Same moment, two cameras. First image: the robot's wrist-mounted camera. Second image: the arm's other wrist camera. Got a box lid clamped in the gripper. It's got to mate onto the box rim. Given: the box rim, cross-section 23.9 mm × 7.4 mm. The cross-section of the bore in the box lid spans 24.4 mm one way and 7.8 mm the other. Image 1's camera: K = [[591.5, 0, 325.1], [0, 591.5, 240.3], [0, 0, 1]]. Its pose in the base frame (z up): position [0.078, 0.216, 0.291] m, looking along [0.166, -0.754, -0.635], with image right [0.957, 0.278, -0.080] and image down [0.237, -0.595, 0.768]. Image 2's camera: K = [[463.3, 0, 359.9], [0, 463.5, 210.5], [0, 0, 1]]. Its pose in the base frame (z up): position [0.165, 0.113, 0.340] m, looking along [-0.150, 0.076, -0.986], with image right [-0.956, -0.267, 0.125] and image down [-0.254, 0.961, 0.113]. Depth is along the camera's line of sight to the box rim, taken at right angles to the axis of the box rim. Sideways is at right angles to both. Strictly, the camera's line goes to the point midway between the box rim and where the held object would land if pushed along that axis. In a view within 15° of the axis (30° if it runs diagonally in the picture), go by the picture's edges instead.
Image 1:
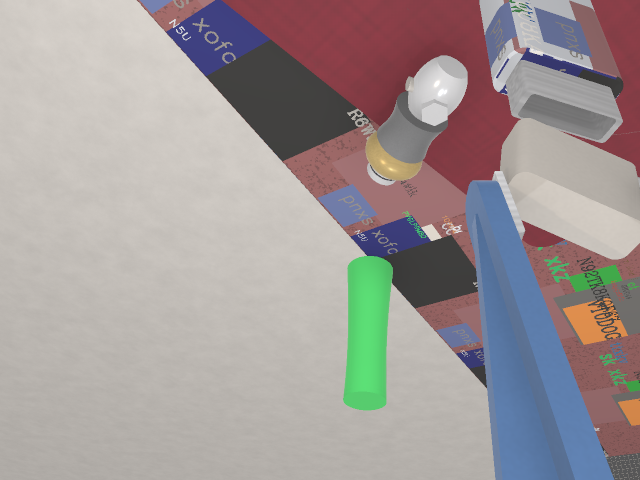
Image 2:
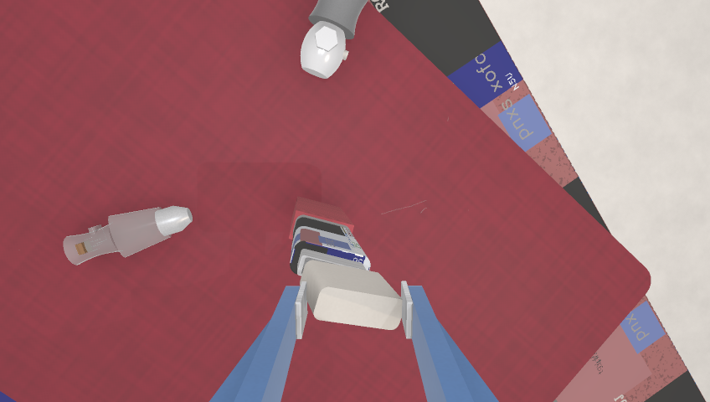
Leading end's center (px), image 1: (567, 158)
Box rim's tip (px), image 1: (566, 117)
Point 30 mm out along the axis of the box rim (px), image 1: (595, 218)
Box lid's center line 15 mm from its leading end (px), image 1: (570, 200)
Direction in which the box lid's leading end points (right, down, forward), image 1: [0.26, -0.63, 0.73]
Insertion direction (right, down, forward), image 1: [0.08, -0.77, 0.64]
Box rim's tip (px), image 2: (332, 272)
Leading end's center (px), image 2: (341, 280)
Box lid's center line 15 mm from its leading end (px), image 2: (355, 300)
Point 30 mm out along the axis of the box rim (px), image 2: (339, 298)
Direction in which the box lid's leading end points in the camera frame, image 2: [-0.31, -0.26, 0.91]
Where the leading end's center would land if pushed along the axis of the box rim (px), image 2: (338, 270)
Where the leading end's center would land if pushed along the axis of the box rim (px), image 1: (557, 119)

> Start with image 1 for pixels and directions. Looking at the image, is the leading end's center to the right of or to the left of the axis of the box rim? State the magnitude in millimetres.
2.0 mm left

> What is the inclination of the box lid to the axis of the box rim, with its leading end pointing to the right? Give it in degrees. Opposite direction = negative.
5.2

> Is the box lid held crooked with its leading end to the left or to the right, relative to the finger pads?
Right

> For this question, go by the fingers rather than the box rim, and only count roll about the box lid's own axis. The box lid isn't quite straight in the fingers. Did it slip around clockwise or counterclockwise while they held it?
It slipped around clockwise, 17.9 degrees.

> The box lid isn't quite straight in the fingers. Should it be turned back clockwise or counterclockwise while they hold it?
It should be turned back counterclockwise, 17.9 degrees.

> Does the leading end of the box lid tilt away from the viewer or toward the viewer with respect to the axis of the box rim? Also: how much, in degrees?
13.2° away

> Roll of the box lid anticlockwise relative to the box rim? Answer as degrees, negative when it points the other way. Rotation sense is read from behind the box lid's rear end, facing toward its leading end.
-0.4

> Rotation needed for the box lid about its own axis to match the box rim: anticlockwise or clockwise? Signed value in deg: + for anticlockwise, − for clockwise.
0.4

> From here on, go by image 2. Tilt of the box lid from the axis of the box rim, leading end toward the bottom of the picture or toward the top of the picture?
Up
